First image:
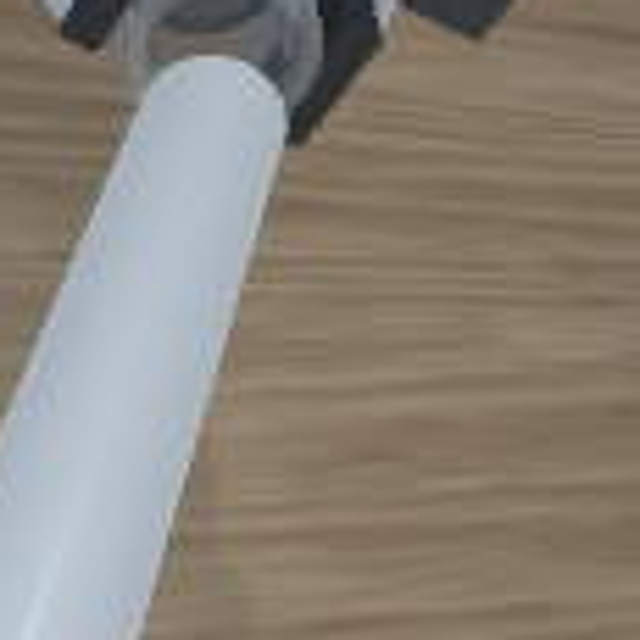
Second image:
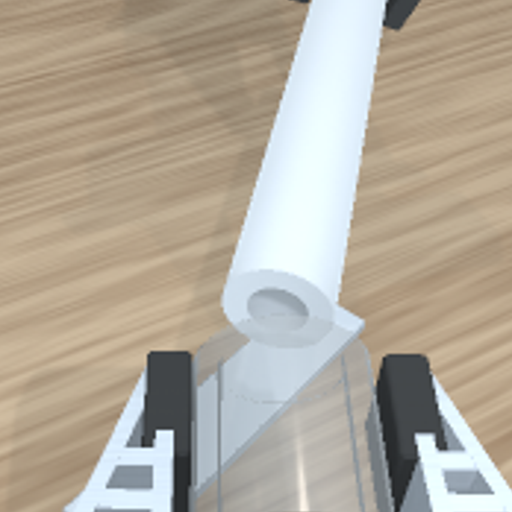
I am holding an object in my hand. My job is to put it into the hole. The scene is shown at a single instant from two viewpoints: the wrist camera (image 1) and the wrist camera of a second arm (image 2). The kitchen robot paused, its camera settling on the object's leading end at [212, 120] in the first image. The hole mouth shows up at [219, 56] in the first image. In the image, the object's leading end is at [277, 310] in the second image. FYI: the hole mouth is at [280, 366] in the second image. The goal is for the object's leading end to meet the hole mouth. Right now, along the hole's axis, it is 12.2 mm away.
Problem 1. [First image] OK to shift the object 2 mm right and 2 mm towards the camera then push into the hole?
No. Tilt the object's back end 13° right and 5° away from the camera, pivoting on its leading end. Then make that move, and slide it straight in.
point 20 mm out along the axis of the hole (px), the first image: [231, 139]
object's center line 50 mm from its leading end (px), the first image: [129, 349]
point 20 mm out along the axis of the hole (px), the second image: [273, 262]
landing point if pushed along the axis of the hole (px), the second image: [282, 376]
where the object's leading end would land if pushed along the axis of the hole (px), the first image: [206, 71]

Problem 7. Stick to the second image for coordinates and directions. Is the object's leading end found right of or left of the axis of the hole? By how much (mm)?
0 mm
